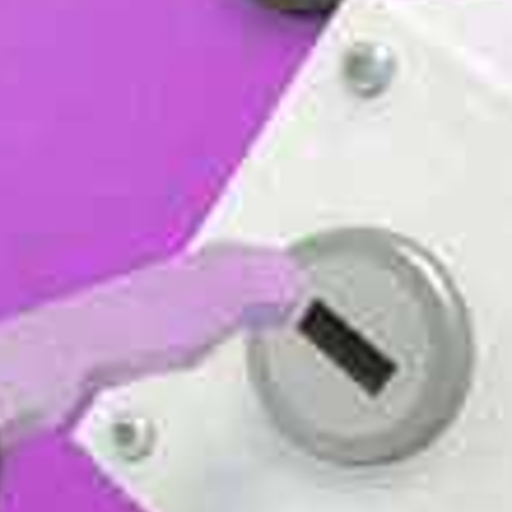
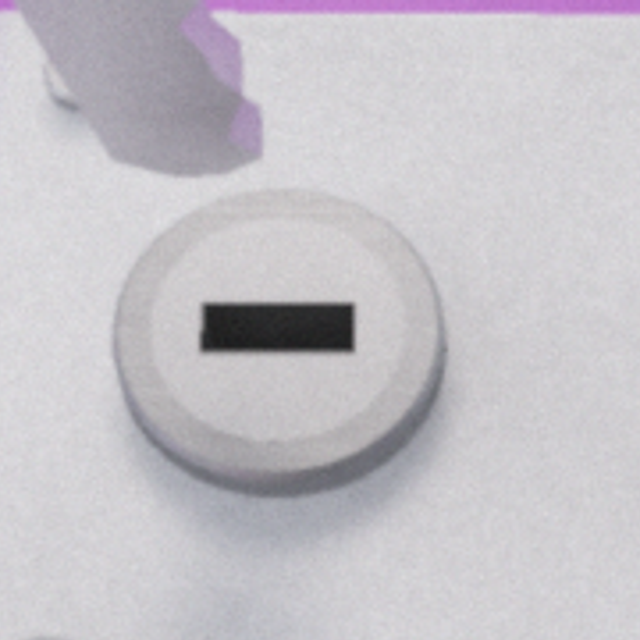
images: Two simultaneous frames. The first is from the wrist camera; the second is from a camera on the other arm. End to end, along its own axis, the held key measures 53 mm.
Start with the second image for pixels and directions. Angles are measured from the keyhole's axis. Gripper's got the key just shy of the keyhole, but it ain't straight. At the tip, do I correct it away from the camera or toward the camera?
Toward

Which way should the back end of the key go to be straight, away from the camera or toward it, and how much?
Away from the camera, 17 degrees.

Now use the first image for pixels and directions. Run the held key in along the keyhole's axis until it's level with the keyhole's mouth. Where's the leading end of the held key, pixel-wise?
(349,266)

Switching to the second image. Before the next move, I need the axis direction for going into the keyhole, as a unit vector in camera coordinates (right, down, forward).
[-0.03, 0.30, 0.95]

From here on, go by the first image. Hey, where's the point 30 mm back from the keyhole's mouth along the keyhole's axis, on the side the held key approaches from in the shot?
(104,379)

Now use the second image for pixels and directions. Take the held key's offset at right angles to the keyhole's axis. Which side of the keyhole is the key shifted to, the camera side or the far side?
The far side, 6 mm.

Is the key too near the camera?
No

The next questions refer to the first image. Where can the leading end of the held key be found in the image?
(284,272)

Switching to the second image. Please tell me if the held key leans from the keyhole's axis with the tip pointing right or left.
Right

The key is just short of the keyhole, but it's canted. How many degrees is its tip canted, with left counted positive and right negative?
-4°

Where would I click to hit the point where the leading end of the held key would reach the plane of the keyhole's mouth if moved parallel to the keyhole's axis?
(220,246)

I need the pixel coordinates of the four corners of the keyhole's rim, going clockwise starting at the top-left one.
(201,302), (356,302), (355,354), (199,354)

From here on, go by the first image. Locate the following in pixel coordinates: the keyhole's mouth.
(345,346)

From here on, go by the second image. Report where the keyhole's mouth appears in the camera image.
(278,328)

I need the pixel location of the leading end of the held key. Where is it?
(198,151)

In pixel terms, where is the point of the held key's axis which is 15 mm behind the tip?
(149,52)
